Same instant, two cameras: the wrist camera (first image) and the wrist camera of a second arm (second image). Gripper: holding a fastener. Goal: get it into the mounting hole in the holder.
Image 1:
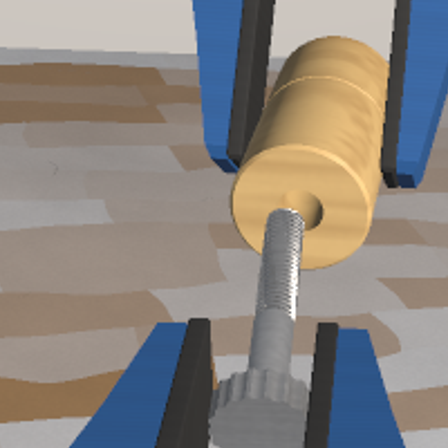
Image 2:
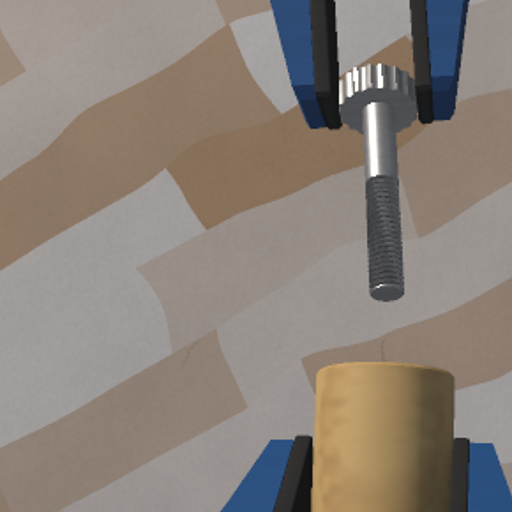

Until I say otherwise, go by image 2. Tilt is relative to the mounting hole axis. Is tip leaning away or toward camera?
toward
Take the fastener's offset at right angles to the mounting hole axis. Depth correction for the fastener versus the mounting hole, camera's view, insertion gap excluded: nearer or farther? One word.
farther
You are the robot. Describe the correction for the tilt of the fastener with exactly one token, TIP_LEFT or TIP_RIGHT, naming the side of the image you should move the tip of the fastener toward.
TIP_LEFT
